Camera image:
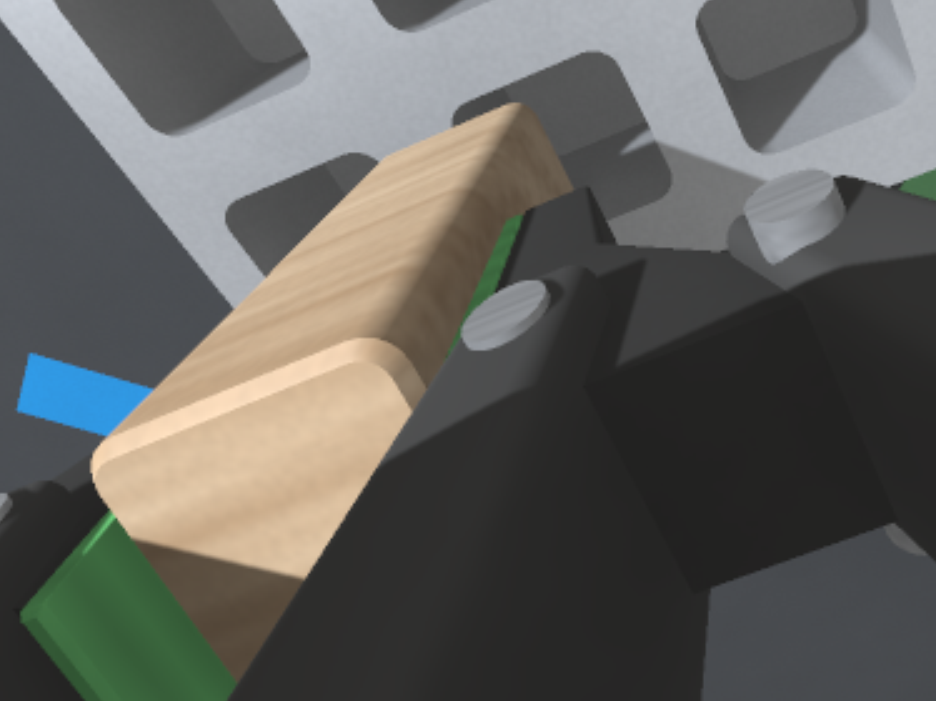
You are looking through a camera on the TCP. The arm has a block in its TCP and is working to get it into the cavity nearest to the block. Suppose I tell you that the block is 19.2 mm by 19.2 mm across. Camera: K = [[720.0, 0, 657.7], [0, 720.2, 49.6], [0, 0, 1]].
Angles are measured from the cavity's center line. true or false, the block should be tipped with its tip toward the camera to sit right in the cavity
true
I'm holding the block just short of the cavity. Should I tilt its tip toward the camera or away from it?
Toward the camera.
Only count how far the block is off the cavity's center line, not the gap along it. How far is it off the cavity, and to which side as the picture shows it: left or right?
7 mm to the left
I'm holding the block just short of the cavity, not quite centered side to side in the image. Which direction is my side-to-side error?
Leftward.
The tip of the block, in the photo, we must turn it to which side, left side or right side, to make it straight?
left
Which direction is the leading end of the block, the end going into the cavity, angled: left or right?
right
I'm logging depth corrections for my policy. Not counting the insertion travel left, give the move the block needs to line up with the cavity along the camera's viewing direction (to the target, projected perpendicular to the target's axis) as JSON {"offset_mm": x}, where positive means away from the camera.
{"offset_mm": -6}
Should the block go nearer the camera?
Yes
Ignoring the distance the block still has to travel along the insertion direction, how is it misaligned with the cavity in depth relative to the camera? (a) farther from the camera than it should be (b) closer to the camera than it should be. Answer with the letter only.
a
